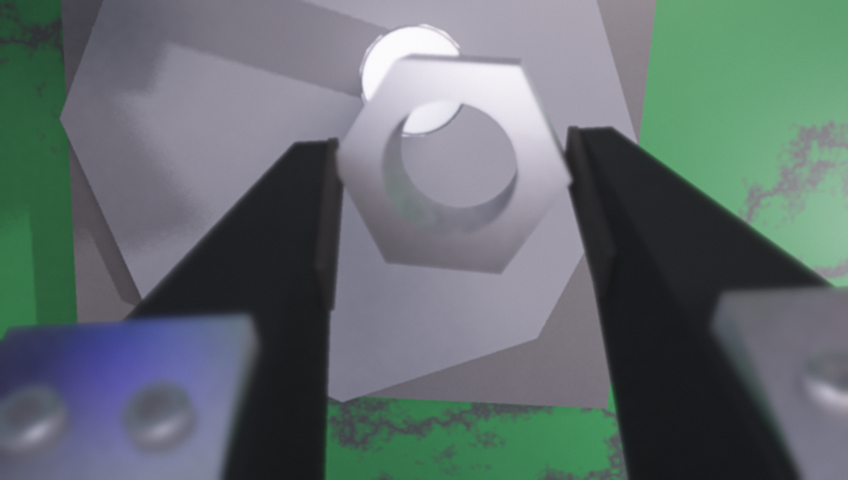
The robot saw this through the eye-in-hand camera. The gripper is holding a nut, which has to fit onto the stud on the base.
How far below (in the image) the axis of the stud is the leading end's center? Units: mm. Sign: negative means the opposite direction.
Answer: 9.2
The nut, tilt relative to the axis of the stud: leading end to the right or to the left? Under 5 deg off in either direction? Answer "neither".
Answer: right
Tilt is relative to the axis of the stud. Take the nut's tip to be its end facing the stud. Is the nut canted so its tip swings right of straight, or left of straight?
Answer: Right
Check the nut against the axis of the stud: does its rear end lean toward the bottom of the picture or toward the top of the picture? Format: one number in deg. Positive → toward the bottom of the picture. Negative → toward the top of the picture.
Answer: 5
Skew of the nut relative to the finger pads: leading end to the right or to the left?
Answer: right
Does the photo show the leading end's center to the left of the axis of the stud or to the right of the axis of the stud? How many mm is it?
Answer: 6.3 mm right
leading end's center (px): (460, 149)
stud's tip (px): (414, 81)
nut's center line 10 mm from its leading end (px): (452, 164)
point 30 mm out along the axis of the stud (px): (412, 86)
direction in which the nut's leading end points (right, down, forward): [0.15, -0.31, 0.94]
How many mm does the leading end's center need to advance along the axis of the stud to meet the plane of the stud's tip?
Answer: Can't tell exactly from nearly end-on: probably 0 to 9 mm. A side view would settle it.
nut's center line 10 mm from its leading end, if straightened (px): (464, 157)
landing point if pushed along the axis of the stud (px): (458, 146)
